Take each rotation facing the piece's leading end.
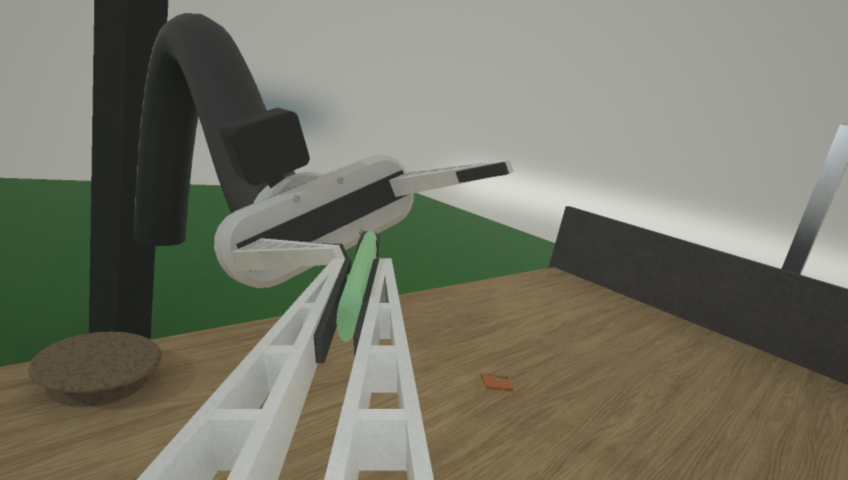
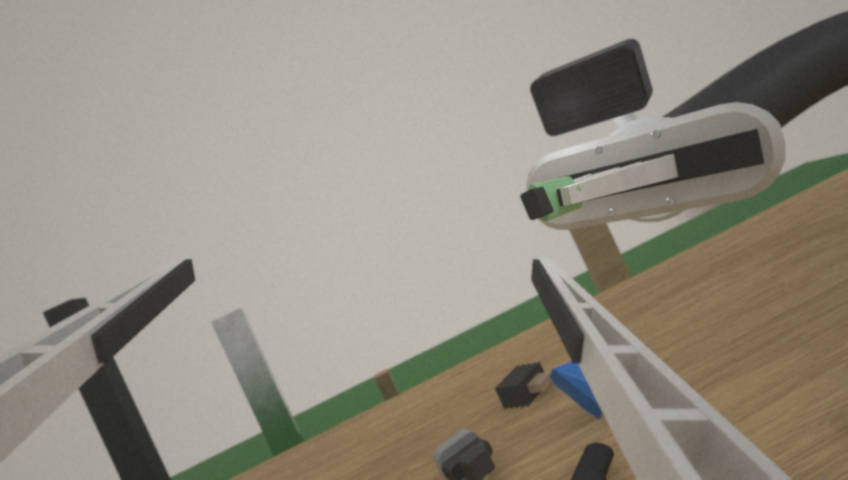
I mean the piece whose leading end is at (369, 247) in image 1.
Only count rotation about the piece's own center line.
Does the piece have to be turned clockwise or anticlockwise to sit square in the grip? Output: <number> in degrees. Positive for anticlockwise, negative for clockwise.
-11
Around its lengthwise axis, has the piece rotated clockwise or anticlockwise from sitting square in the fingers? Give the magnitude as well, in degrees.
Anticlockwise, 11°
